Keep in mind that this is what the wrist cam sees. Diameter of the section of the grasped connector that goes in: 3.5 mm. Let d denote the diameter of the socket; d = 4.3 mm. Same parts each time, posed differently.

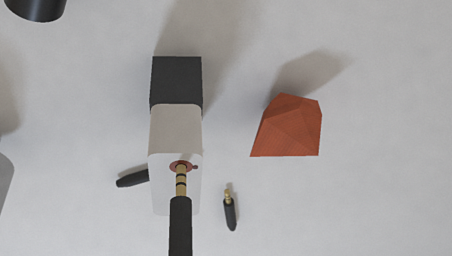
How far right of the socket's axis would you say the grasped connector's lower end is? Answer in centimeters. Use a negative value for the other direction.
0.00
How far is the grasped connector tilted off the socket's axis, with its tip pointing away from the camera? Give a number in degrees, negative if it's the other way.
+3
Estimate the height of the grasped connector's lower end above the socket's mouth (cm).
0.05 cm

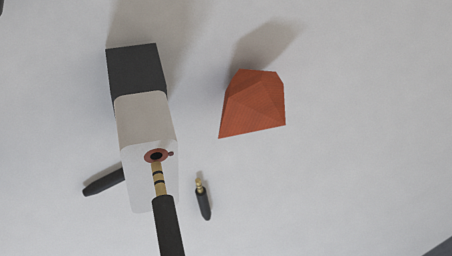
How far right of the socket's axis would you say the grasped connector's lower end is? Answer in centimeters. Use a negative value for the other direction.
-0.06
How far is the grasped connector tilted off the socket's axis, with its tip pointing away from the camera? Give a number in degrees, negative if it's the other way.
-2
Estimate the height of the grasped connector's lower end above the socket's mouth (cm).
0.09 cm
